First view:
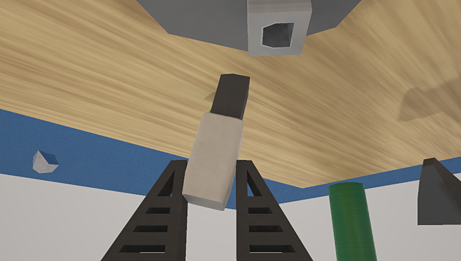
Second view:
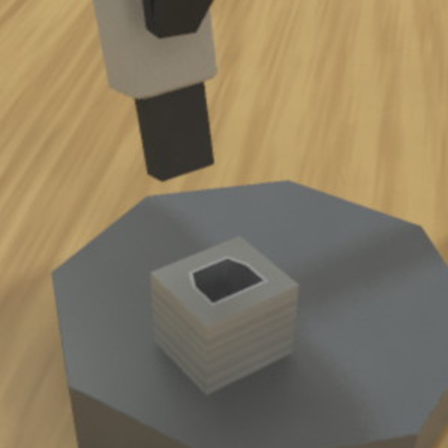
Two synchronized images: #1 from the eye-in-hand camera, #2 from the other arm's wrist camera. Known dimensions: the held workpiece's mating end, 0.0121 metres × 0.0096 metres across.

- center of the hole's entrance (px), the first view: (277, 35)
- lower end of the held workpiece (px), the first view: (235, 83)
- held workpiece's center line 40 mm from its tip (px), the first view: (205, 199)
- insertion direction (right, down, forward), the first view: [0.00, -0.92, 0.40]
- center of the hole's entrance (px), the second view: (224, 278)
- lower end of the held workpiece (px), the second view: (176, 167)
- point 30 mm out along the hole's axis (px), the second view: (227, 145)
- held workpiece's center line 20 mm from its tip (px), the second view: (160, 62)
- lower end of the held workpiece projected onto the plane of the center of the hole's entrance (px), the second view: (178, 244)
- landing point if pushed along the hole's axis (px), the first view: (234, 39)
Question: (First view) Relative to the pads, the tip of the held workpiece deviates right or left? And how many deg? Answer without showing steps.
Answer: right, 13.0°
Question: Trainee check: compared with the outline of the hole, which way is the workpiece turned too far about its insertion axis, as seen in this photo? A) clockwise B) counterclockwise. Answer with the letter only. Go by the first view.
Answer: A
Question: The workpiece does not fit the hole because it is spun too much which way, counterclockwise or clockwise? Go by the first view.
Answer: clockwise
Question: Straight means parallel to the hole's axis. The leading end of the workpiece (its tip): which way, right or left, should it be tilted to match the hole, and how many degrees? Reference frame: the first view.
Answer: Left, 13.2°
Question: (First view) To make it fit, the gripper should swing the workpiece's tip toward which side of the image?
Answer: Left
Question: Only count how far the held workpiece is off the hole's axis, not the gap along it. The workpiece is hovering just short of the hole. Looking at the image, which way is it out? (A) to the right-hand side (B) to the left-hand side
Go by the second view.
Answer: B
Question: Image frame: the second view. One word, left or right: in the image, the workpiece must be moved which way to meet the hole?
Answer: right
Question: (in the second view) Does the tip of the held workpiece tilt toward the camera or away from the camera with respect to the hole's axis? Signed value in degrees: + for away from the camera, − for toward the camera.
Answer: -10.9
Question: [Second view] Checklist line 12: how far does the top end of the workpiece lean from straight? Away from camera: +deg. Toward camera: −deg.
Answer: 10.9°
